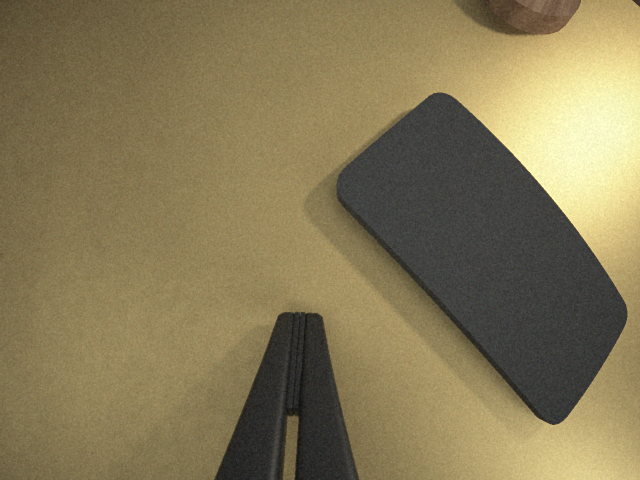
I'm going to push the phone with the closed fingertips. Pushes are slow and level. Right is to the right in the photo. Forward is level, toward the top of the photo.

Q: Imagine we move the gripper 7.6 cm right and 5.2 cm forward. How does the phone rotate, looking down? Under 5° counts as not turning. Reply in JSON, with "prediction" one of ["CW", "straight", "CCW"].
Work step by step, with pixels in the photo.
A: The push goes from (300, 317) to (477, 190).
In the photo, it goes mostly right.
The center of mass is at (511, 260).
The push's line passes above the center of mass.
Pushing right, above the center of mass, turns it clockwise.
Answer: {"prediction": "CW"}
